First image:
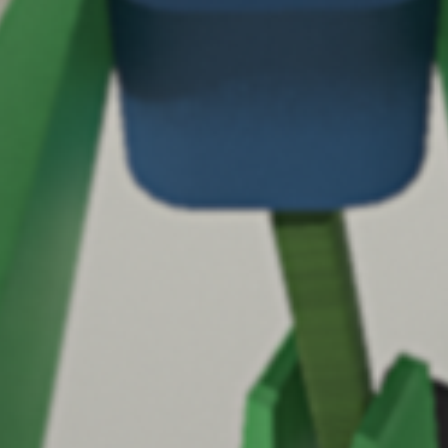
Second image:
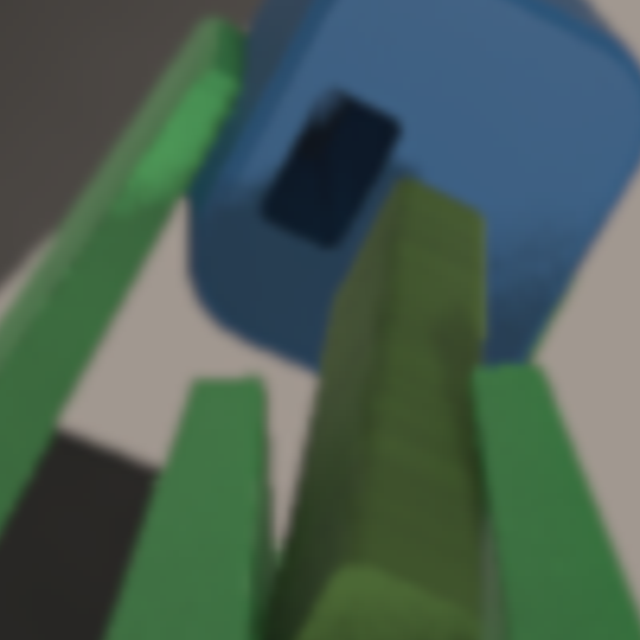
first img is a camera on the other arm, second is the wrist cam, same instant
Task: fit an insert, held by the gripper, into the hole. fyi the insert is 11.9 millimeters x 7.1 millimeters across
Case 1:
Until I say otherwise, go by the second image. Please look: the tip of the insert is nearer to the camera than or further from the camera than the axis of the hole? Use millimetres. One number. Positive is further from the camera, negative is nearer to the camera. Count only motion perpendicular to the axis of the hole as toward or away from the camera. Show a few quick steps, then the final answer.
The second image: tip at [408, 264], hole at [330, 169]
The first image: tip at [302, 181], hole at [348, 80]
Let g be the gap along the axis, d the offset away from the second image's camera, and s the offset to the right in the second image
s ≈ 3.7 mm
In the second image it looks 7.7 mm out along the axis: 0.31 g + 0.95 d - 0.04 s = 7.7
In the first image it looks 11.2 mm out along the axis: 0.68 g + 0.58 d - 0.45 s = 11.2
Solving: g = 16.5 mm, d = 2.9 mm
=> +2.9

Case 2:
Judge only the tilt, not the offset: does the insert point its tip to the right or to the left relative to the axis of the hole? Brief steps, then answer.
Tip at [408, 264]
50 mm back along its center line: [368, 610]
If it were straight, that would be at [518, 631]
The difference has a component of 139.7 px to the left
At about 21.28 px/mm, that's 139.7 / 21.28 = 6.6 mm
Its tail end leans asin(6.6 / 50) = 8° that way, so its tip points to the right
=> Right

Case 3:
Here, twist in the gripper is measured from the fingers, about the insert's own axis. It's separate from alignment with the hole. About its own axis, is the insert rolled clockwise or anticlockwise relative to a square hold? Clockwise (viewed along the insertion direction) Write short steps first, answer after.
Across its tip, its midline runs from [363, 243] to [453, 286]
Square in the fingers, that would run from [358, 265] to [458, 264]
So it's rolled about 28° clockwise
=> Clockwise

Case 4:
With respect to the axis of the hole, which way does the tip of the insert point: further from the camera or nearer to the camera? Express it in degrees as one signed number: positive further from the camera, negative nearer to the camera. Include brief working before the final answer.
Tip at [408, 264]
50 mm back along its center line: [368, 610]
If it were straight, that would be at [518, 631]
The difference has a component of 53.5 px nearer to the camera
At about 18.45 px/mm, that's 53.5 / 18.45 = 2.9 mm
Its tail end leans asin(2.9 / 50) = 3° that way, so its tip points further from the camera
=> +3

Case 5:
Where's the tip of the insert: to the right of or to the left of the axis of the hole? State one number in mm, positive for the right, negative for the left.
+3.7
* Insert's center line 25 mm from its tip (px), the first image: [329, 320]
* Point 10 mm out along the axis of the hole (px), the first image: [345, 145]
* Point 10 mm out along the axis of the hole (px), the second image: [340, 211]
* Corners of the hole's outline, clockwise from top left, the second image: [325, 81], [410, 123], [335, 255], [252, 216]
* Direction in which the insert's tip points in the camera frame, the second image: [0.02, -0.32, 0.95]
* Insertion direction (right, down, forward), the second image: [-0.12, -0.34, 0.93]
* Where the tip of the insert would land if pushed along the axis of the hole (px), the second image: [386, 192]
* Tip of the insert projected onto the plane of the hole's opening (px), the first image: [302, 78]

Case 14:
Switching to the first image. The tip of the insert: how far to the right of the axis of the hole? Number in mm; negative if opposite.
-4.8

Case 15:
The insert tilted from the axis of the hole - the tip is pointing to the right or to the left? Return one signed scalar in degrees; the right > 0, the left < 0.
-8

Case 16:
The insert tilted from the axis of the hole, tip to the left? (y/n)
Yes
